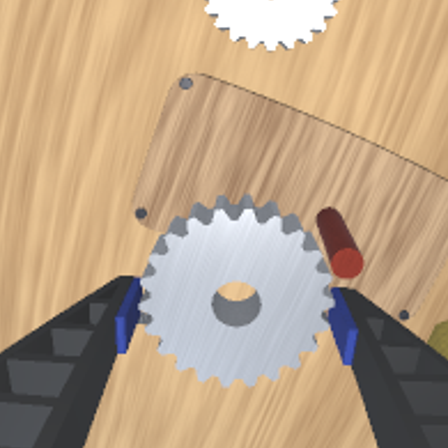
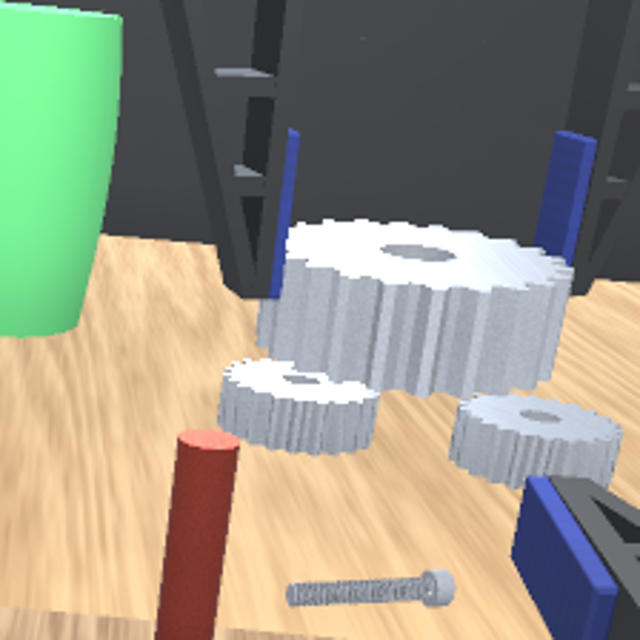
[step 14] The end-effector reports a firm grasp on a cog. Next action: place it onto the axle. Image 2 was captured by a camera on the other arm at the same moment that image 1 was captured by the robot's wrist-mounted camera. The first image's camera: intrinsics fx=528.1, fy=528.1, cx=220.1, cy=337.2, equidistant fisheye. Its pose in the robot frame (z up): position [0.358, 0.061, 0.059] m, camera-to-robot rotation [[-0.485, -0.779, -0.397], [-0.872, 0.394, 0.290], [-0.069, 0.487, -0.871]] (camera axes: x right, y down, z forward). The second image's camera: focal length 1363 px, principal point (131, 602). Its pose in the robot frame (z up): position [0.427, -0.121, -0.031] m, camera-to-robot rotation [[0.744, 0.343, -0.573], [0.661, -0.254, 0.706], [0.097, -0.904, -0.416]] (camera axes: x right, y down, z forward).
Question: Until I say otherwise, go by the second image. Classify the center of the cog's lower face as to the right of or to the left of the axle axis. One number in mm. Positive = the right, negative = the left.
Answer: 31
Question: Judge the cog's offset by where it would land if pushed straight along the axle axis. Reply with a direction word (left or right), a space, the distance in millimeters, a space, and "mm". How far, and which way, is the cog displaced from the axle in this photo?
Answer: right 31 mm
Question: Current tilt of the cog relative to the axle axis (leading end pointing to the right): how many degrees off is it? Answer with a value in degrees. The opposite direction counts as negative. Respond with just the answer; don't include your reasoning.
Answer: 1.5
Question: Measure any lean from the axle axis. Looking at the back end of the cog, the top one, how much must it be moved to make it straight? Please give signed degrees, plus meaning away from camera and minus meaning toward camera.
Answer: +2.5°
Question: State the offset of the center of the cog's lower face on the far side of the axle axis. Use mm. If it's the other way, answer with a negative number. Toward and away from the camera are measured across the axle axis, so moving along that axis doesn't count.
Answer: 18
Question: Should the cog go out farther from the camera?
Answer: No
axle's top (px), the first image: (347, 264)
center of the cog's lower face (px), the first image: (236, 280)
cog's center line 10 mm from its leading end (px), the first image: (236, 293)
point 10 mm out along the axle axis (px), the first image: (352, 275)
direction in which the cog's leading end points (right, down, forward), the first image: [0.03, -0.47, 0.88]
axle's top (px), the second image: (209, 438)
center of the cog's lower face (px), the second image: (401, 351)
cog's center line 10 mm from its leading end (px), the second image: (410, 296)
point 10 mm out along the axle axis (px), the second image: (216, 383)
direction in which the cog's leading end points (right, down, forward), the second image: [-0.06, 0.89, 0.45]
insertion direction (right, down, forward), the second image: [-0.10, 0.90, 0.42]
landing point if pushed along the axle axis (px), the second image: (386, 434)
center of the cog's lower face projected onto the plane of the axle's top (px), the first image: (238, 261)
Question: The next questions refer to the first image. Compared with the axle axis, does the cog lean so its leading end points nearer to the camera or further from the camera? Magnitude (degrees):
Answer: 1.0° further
